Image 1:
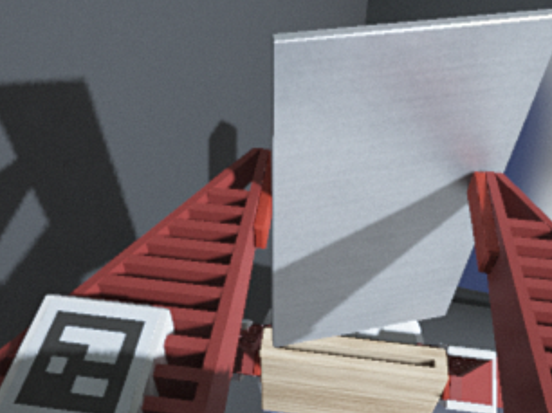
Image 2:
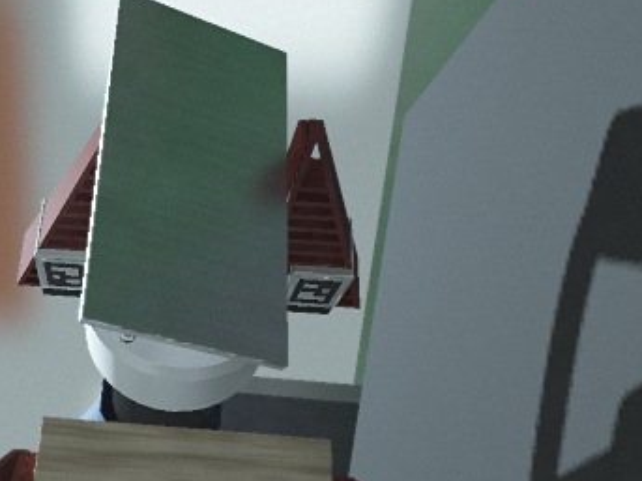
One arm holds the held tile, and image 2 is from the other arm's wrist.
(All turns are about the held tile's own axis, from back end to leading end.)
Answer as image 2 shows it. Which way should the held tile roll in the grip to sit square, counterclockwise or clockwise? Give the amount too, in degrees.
18.5° counterclockwise
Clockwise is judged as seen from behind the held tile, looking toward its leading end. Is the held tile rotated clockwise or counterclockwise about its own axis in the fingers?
Counterclockwise
